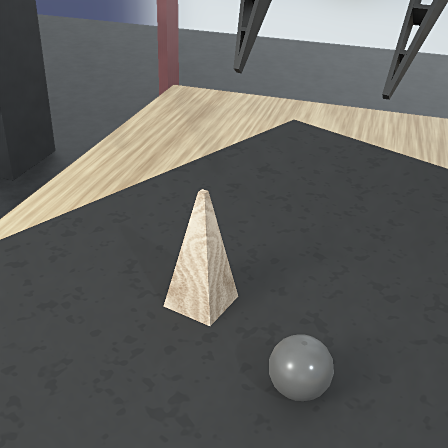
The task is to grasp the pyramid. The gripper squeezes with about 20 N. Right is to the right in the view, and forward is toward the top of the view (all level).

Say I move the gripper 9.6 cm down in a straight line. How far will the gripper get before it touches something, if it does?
All the way
